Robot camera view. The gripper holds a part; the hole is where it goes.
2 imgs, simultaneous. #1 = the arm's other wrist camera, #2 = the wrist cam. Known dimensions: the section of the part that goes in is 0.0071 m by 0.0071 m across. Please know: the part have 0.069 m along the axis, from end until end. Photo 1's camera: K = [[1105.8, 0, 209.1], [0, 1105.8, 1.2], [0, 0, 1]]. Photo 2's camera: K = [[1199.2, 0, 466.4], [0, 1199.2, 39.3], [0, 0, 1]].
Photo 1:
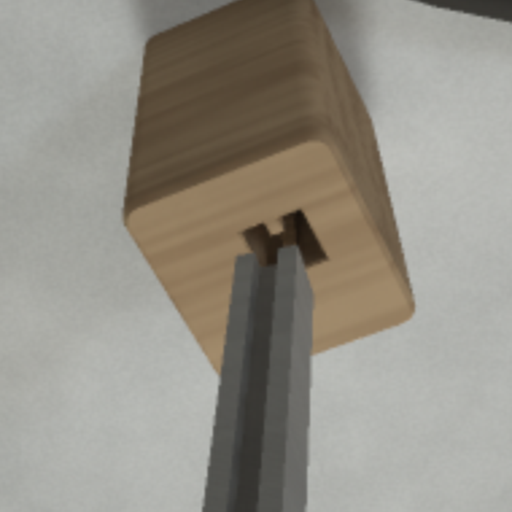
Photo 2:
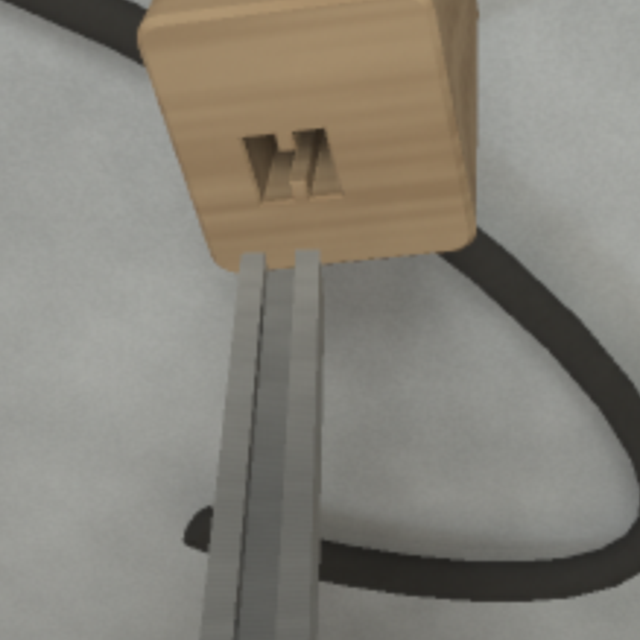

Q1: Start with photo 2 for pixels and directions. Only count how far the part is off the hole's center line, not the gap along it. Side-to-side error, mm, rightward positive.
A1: 1.4 mm
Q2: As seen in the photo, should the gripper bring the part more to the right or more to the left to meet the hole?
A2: It should bring it more to the left.
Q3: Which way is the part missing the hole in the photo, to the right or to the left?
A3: It's missing it to the right.
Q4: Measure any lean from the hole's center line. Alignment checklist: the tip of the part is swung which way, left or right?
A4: left
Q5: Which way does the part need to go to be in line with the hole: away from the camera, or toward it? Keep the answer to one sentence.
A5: It needs to go toward the camera.
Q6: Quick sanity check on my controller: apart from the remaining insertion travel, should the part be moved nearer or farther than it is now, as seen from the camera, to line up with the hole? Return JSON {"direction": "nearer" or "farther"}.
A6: {"direction": "nearer"}
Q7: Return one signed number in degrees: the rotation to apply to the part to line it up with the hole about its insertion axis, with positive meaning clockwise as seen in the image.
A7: -8
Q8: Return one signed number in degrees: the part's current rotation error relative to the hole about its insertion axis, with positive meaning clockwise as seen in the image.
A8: 8
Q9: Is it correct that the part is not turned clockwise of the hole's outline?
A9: No
